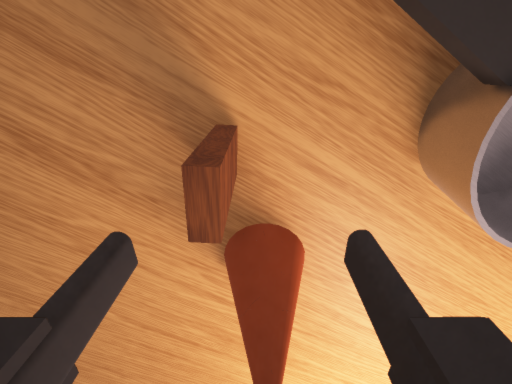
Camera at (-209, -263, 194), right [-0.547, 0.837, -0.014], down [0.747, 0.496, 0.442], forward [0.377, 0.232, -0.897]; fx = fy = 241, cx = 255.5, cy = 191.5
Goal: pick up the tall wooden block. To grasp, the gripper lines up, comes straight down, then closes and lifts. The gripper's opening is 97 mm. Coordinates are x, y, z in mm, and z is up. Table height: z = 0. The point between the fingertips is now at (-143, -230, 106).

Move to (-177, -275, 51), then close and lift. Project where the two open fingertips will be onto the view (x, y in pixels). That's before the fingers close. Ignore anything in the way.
(126, 113) and (295, 110)

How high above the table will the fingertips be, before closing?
51 mm

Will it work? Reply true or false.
false

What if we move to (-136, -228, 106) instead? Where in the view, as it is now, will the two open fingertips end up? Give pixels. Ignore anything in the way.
(133, 260) and (336, 259)
